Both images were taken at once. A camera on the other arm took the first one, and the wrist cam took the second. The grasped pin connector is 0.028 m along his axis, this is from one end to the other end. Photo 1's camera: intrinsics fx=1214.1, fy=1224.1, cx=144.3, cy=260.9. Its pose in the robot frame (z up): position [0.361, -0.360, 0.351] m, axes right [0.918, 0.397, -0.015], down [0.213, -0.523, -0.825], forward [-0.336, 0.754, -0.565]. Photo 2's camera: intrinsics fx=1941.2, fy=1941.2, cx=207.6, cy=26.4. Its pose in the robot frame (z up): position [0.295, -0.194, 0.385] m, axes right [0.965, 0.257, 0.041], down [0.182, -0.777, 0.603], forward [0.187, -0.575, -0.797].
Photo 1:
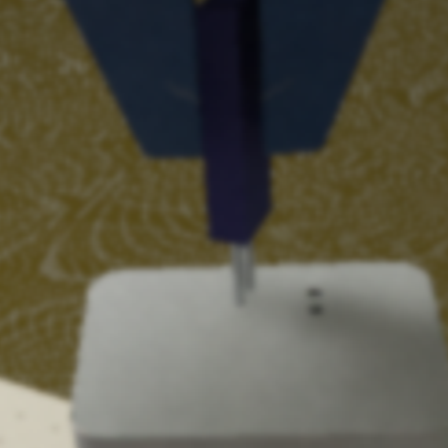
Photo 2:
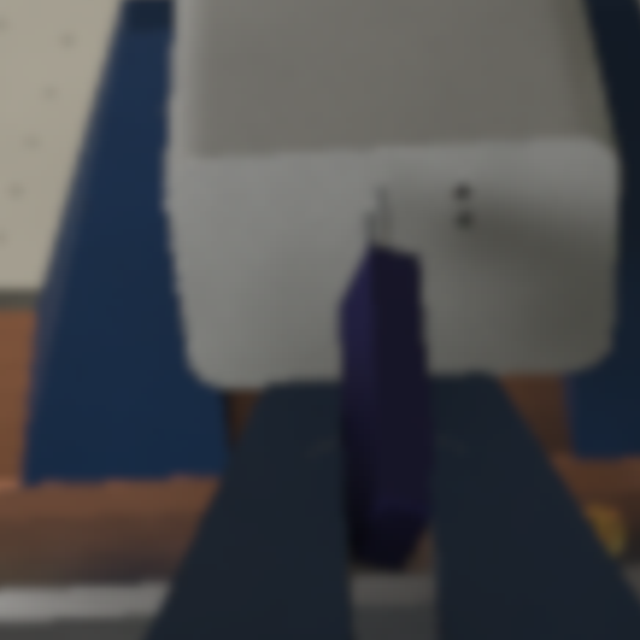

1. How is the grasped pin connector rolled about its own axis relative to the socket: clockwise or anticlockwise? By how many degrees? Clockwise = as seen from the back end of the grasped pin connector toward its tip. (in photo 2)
Hard to tell from this view: somewhere between 31.0° clockwise and 4.0° anticlockwise. A closer look or another angle would help.
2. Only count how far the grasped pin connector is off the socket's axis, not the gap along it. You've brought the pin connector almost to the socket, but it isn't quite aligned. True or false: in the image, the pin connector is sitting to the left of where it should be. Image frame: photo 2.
True
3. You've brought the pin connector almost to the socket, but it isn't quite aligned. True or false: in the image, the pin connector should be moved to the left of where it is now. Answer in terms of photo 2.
False
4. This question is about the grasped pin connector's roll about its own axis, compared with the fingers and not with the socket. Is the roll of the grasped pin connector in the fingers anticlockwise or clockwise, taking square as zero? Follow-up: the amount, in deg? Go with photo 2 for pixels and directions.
Unclear from this view: somewhere between 37.0° clockwise and 1.0° clockwise. I'd look again from closer, or from another side.
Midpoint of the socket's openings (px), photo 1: (314, 300)
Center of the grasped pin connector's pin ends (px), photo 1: (244, 295)
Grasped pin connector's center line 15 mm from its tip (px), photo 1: (236, 145)
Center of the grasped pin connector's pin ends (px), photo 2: (374, 204)
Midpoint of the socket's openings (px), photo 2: (464, 206)
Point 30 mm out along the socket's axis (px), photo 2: (510, 570)
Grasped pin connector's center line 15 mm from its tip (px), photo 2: (383, 367)
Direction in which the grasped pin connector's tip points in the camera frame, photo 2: [0.03, -0.60, 0.80]
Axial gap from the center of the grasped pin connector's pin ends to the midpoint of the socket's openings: 0.2 mm
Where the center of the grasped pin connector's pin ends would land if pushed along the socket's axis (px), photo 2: (374, 202)
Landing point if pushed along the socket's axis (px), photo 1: (245, 296)
